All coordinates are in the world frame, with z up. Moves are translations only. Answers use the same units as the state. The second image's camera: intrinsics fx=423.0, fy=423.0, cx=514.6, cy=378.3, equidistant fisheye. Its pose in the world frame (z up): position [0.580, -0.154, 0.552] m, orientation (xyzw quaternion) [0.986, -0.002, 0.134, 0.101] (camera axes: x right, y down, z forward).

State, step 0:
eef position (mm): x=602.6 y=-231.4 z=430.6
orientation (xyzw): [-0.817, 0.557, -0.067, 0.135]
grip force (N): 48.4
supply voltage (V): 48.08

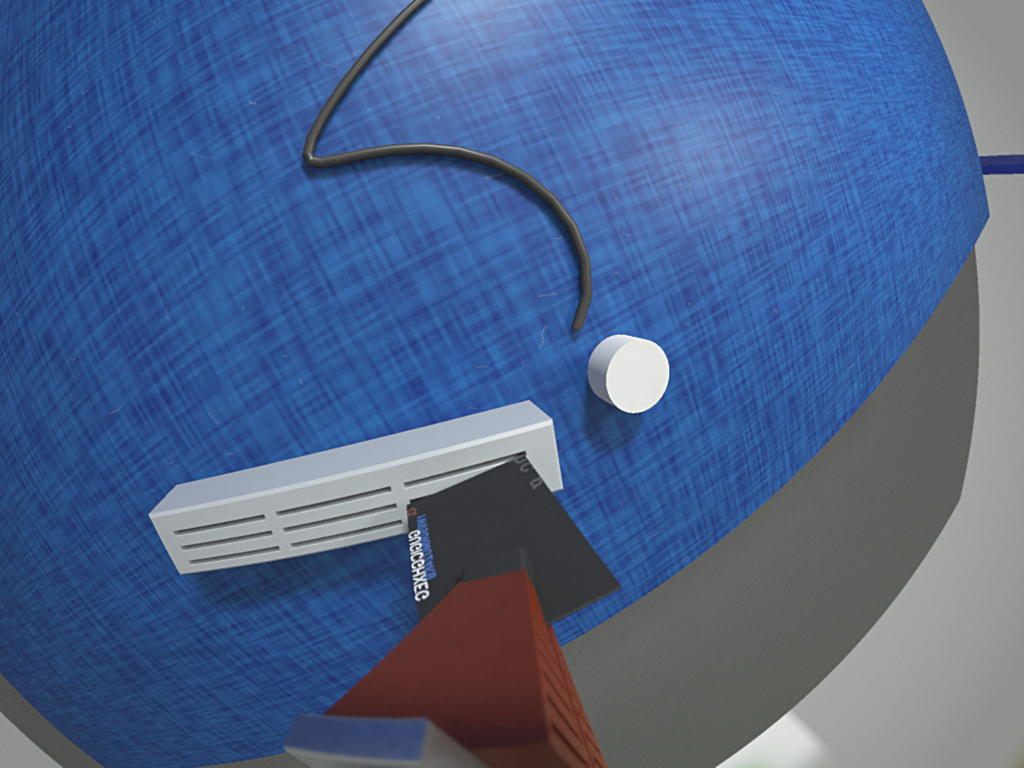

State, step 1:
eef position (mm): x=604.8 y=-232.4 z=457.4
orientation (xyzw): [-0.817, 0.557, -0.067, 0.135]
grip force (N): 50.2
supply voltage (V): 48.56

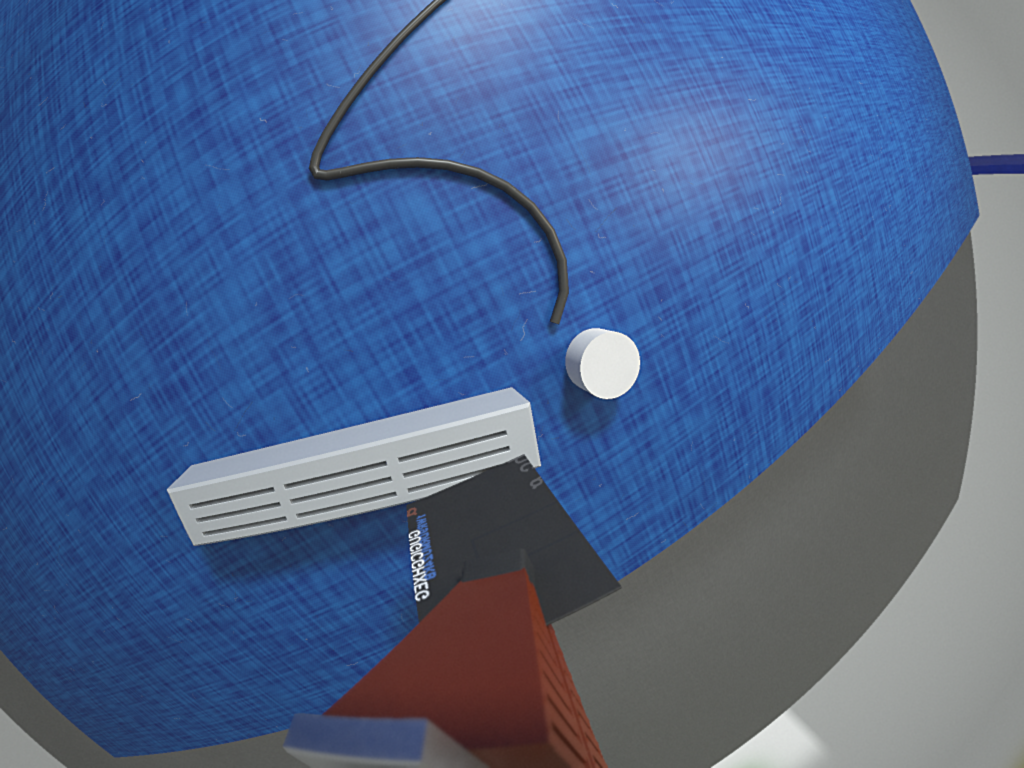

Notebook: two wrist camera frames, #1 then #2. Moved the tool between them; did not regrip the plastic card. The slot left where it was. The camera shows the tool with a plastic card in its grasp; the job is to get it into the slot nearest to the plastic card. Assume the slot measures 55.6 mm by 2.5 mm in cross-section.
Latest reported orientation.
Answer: [-0.817, 0.557, -0.067, 0.135]

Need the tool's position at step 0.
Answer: x=602.6 y=-231.4 z=430.6
